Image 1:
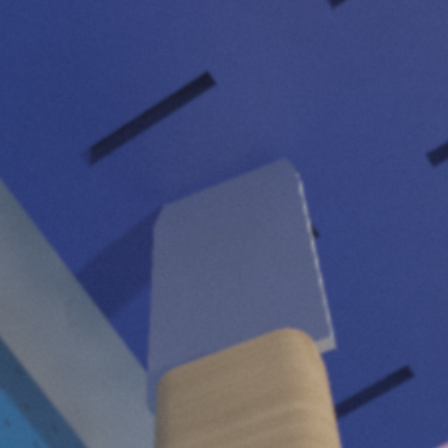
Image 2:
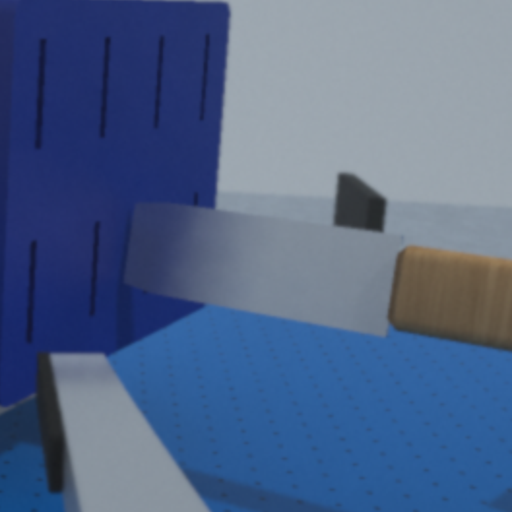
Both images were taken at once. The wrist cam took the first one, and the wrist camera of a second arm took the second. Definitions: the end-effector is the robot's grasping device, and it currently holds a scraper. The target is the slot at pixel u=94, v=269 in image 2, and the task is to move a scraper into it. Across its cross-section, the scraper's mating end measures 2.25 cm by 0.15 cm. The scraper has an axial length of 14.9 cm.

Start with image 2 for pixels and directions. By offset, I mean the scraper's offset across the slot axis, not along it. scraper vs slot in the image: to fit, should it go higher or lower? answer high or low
low

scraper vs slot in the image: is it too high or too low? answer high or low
high

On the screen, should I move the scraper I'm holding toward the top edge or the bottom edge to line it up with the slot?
bottom

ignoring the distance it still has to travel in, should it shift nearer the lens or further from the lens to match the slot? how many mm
nearer the lens, 13.1 mm

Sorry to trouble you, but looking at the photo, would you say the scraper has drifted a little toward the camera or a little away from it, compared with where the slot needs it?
away

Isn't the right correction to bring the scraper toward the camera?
Yes

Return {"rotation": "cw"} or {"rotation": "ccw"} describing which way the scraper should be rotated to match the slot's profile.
{"rotation": "ccw"}

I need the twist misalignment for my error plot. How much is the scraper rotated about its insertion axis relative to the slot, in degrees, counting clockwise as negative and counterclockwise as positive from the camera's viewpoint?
-11°
